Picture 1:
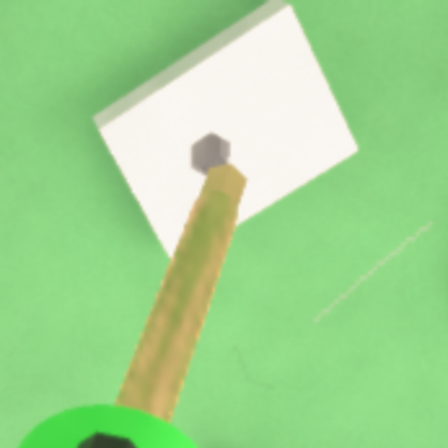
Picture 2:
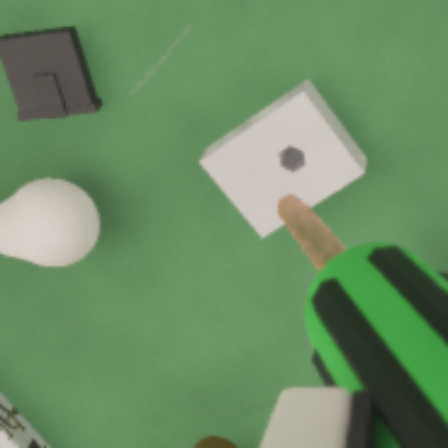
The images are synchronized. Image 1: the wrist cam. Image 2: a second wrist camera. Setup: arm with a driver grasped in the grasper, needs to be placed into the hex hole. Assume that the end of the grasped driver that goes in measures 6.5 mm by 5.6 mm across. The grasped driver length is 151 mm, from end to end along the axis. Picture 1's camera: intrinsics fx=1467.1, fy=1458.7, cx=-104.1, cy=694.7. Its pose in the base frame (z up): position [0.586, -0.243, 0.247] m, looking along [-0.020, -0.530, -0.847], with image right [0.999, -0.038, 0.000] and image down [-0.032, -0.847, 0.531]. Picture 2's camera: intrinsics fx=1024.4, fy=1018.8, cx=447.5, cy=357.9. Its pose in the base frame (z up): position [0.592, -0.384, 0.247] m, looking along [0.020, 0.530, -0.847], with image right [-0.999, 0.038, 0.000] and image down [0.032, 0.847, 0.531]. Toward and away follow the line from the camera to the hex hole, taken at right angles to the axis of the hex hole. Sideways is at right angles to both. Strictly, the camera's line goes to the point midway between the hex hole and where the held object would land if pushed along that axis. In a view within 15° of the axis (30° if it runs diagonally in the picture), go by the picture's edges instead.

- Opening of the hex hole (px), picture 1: (210, 155)
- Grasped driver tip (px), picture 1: (225, 183)
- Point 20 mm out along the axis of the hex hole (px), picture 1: (235, 185)
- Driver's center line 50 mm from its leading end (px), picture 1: (161, 359)
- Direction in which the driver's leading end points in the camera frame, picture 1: [0.30, -0.65, 0.69]
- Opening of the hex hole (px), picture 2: (292, 159)
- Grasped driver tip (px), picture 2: (289, 206)
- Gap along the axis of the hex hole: 25.6 mm
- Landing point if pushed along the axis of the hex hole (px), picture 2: (303, 164)
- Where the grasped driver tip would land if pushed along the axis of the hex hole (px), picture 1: (193, 145)

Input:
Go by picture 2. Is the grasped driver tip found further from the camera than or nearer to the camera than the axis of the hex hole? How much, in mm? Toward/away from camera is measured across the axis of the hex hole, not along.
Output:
Further, 0.4 mm

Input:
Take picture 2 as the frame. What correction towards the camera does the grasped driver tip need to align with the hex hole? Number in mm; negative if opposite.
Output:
0.4

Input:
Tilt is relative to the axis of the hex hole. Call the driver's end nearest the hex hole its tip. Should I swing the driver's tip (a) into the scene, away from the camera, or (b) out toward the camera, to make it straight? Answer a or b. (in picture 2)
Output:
b

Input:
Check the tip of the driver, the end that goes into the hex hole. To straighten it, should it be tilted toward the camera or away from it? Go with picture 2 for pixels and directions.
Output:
Toward the camera

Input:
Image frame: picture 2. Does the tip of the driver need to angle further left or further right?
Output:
Further right

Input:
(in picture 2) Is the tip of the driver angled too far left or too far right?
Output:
Too far left

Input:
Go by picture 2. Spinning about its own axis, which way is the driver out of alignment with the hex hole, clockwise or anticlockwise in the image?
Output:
It's out clockwise.
